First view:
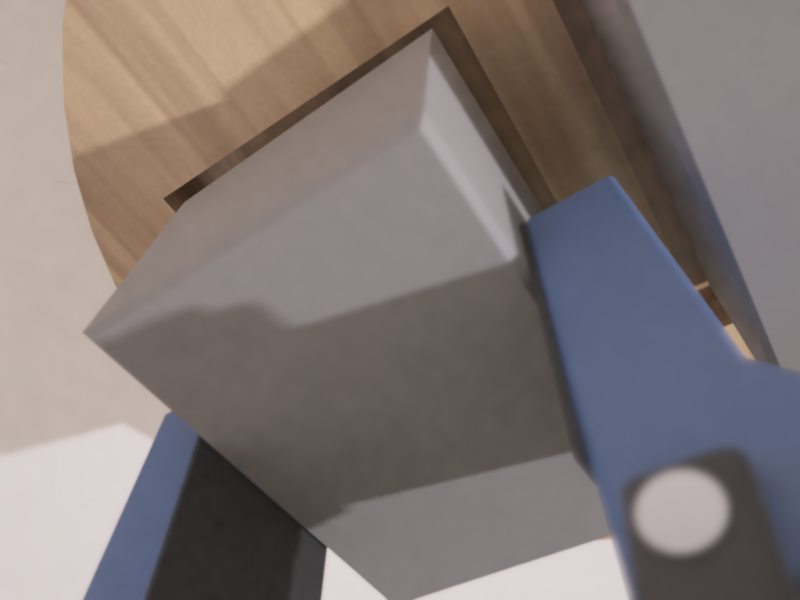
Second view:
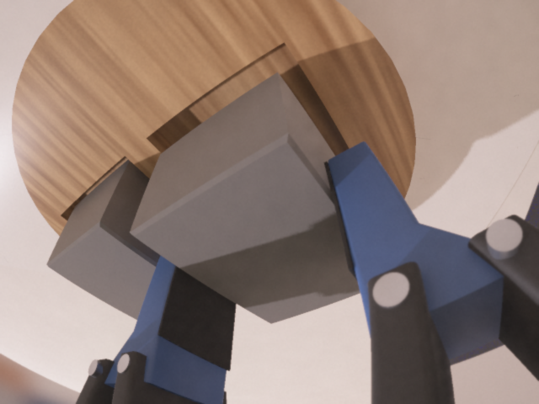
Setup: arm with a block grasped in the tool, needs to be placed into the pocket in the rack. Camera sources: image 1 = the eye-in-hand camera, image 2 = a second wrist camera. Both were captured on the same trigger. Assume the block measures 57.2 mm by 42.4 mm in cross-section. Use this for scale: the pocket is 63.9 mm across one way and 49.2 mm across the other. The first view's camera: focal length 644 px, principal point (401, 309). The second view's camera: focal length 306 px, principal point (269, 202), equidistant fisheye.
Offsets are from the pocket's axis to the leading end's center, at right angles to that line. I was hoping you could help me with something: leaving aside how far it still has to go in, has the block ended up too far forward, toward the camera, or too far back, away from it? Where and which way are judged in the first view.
forward
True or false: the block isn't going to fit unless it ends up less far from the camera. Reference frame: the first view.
False
